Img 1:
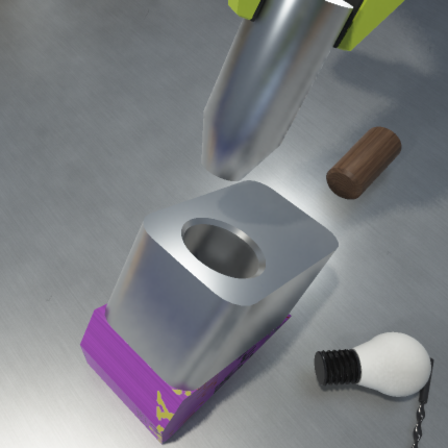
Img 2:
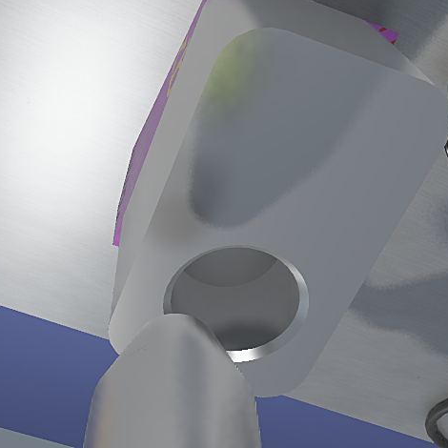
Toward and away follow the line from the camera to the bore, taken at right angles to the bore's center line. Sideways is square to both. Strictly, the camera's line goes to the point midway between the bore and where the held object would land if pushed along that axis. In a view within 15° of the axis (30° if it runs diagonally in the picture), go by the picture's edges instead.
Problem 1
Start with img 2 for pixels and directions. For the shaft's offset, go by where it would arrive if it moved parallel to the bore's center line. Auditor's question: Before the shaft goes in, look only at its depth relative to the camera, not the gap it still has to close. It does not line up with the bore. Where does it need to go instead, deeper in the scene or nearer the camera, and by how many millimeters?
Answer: Deeper in the scene, 10.7 mm
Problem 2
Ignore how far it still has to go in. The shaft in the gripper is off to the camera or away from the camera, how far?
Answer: To the camera, 10.7 mm.
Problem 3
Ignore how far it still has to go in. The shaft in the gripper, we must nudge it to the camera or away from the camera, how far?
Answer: Away from the camera, 10.7 mm.
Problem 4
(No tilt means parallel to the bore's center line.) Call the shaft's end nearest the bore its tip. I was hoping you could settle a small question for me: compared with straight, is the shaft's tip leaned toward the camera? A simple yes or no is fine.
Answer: No
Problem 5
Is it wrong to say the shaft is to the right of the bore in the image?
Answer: Yes
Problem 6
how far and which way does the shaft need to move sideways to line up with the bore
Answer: 14.8 mm right
